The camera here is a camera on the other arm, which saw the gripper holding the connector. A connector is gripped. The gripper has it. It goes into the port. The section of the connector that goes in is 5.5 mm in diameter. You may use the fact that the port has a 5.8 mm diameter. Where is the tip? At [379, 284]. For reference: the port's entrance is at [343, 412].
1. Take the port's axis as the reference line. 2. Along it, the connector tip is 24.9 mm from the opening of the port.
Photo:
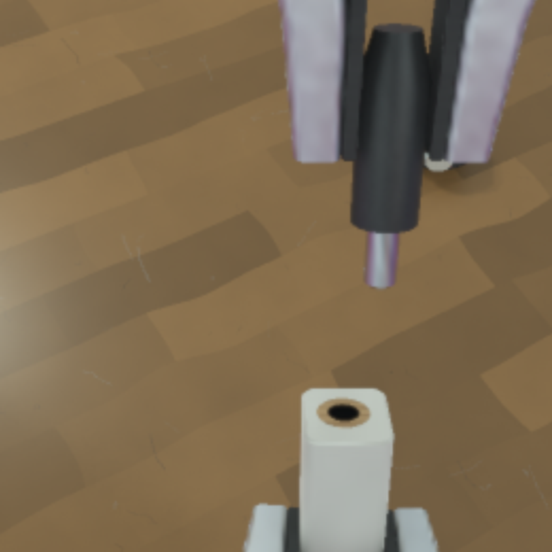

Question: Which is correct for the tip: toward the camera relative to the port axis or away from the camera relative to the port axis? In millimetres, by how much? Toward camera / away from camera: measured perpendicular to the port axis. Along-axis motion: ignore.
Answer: away, 1 mm
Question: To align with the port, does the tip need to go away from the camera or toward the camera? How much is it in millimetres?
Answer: toward, 1 mm
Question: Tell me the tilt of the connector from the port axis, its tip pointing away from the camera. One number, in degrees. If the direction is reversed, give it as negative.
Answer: 0
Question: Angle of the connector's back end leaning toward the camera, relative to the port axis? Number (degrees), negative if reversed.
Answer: 0
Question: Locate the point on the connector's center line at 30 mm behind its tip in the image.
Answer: [393, 97]
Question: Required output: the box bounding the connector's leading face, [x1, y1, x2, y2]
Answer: [367, 279, 391, 289]
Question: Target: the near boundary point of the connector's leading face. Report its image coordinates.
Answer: [379, 289]
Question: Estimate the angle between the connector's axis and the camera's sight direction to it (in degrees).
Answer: 65°
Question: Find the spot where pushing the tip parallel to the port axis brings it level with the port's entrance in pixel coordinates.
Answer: [370, 412]
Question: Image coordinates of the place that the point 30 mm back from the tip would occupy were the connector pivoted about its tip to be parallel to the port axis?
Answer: [393, 96]
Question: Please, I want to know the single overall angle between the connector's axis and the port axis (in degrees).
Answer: 0°
